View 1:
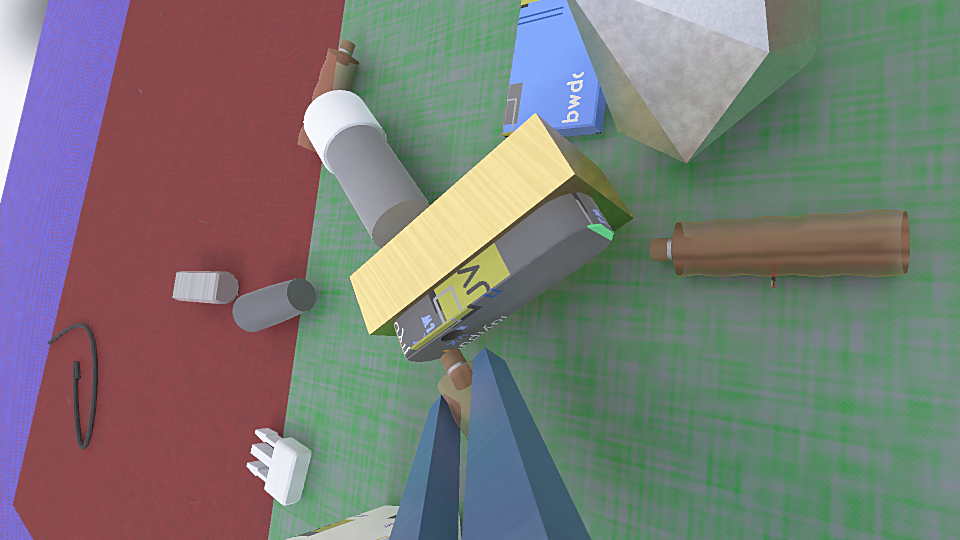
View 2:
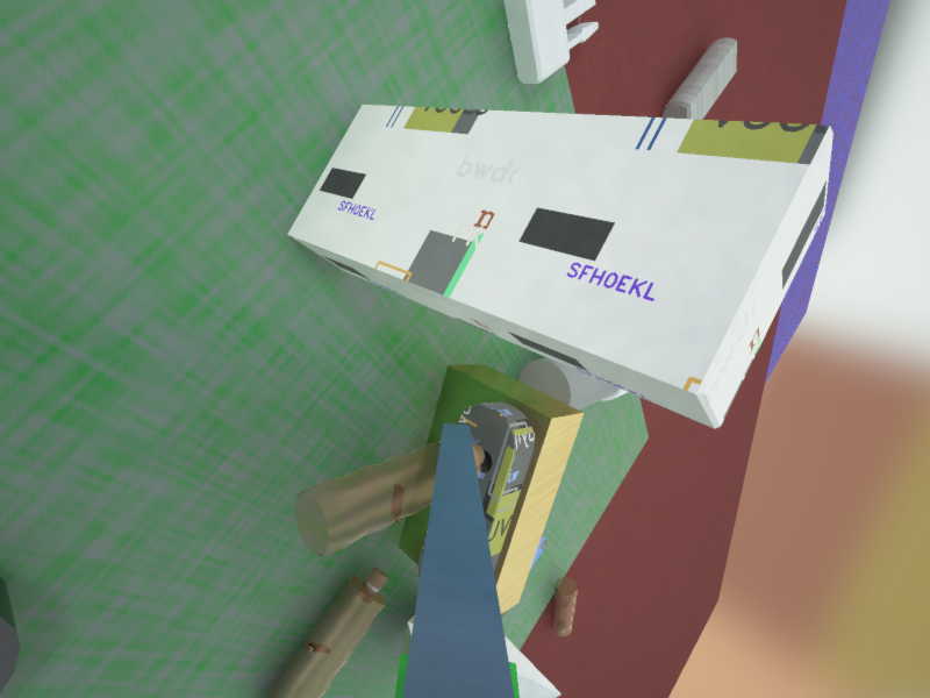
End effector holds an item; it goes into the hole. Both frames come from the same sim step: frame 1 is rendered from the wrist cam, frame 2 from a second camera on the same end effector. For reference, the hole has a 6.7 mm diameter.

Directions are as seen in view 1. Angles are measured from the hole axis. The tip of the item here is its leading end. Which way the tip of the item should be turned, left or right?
It should be turned to the right.

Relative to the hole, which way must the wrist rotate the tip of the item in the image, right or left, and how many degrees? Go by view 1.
Right, 7 degrees

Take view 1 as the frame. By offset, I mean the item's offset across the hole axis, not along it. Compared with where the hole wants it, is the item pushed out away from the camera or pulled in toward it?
Pushed out

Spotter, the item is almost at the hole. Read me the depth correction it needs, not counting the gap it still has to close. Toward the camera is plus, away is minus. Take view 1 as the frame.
+1.7 mm

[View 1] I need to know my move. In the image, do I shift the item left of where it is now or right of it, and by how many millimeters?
Right of it, 2.7 mm

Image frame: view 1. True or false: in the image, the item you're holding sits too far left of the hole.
True

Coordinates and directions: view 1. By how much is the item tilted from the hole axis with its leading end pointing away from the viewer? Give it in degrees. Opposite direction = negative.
5

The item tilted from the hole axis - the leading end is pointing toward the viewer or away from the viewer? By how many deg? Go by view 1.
5° away

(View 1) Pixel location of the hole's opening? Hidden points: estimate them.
(452, 335)

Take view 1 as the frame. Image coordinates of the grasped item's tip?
(449, 354)

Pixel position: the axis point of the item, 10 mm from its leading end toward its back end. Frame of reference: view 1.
(466, 383)

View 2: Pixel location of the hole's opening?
(482, 461)

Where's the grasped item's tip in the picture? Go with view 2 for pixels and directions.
(476, 454)

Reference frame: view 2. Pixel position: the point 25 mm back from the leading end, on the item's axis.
(412, 480)

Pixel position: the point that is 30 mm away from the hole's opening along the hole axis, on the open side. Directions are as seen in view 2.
(410, 479)

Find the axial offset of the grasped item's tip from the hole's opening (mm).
4.4

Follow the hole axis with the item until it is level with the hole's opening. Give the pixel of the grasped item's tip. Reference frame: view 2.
(485, 451)

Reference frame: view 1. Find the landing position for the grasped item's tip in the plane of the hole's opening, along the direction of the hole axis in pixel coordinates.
(444, 341)

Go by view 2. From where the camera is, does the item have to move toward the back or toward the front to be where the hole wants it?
back

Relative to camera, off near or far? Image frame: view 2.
Near
